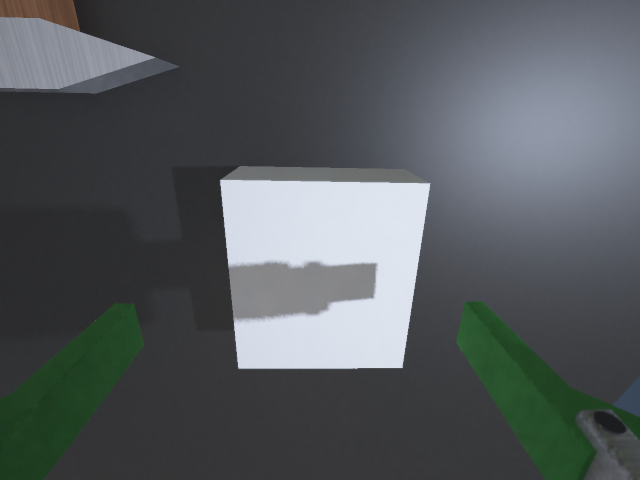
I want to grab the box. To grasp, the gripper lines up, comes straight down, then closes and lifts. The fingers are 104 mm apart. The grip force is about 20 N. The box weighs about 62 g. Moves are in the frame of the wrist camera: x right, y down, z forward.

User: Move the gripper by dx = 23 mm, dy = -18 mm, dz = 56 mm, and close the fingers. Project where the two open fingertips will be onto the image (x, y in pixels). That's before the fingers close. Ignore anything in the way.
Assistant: (250, 258) and (455, 257)

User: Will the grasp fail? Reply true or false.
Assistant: true

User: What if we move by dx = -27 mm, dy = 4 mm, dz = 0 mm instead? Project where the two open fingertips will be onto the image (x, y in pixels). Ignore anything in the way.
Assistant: (54, 337) and (378, 335)

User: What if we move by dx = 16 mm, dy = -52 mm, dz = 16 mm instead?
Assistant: (206, 174) and (483, 175)
